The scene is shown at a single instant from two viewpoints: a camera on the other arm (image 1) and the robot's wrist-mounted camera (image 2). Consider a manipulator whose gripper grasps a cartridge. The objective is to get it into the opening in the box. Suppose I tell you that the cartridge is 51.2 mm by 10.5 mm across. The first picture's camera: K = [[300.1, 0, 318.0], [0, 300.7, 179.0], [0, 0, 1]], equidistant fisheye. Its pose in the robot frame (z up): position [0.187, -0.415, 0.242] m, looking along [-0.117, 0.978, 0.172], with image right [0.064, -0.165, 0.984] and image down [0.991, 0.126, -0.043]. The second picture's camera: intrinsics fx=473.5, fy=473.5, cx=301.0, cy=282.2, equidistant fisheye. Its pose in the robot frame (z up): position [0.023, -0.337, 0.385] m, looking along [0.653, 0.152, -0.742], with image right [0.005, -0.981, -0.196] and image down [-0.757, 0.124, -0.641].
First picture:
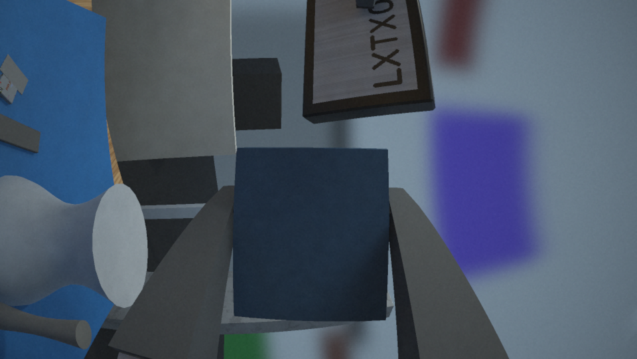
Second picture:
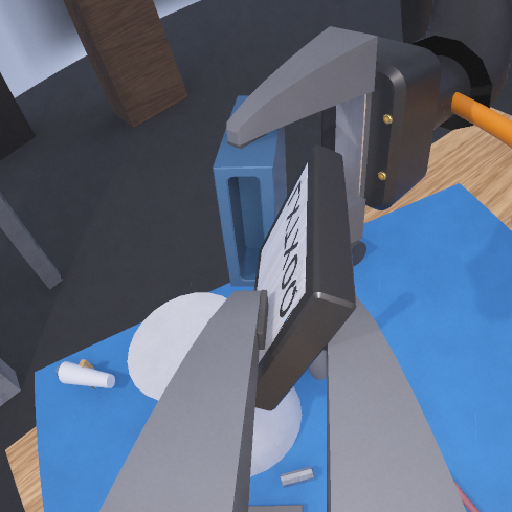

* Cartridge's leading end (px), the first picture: (367, 113)
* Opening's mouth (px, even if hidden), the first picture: (312, 153)
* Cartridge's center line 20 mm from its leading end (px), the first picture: (365, 66)
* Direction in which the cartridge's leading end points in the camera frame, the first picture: [-0.01, 0.99, -0.13]
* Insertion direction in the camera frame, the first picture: [-0.01, 0.99, -0.13]
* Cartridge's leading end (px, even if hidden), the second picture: (297, 206)
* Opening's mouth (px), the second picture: (248, 233)
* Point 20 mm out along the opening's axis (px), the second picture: (243, 267)
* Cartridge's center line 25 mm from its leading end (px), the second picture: (295, 253)
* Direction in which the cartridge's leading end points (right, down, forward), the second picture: [0.02, -0.70, 0.71]
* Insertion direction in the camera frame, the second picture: [0.02, -0.70, 0.71]
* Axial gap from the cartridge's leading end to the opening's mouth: 11.3 mm
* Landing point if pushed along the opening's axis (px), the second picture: (298, 188)
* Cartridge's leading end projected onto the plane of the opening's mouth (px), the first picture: (368, 142)
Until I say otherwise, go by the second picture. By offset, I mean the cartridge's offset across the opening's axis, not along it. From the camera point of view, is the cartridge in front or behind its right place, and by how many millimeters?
In front, 23.9 mm
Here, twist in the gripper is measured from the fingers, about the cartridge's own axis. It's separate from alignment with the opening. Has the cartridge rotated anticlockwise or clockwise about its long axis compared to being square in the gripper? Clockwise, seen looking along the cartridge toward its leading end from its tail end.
Clockwise
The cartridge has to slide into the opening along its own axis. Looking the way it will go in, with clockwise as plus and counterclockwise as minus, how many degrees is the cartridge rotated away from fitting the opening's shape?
+25°
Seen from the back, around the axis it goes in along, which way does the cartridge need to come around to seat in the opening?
Counterclockwise
